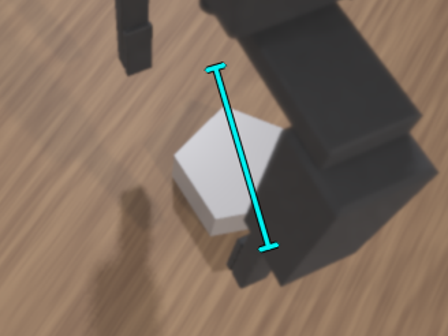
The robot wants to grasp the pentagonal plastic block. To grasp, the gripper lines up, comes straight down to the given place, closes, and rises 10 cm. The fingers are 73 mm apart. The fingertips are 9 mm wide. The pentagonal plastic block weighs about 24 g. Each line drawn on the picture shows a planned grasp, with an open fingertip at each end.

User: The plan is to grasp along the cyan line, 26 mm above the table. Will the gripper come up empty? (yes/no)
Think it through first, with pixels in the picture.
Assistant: Open fingertips: (215, 67) and (268, 247)
Way in: clear.
Between the pads: nothing. They close 8 mm short of it.
Answer: yes
